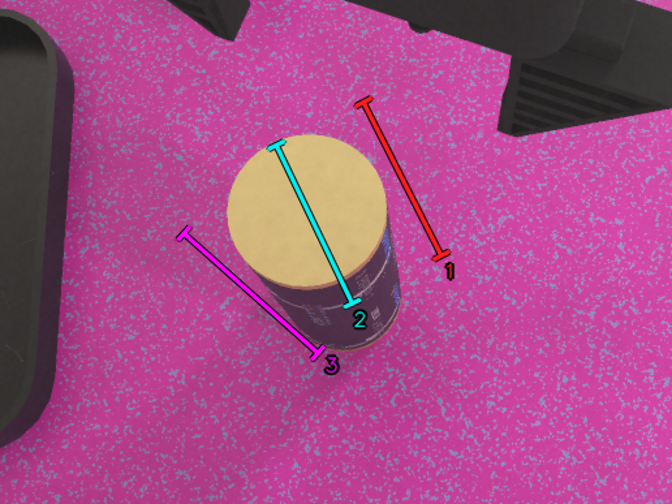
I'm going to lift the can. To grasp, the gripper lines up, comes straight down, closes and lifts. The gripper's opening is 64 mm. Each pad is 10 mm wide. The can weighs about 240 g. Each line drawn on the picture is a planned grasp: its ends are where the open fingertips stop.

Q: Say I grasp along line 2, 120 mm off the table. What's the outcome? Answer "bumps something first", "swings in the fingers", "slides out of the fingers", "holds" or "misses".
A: holds
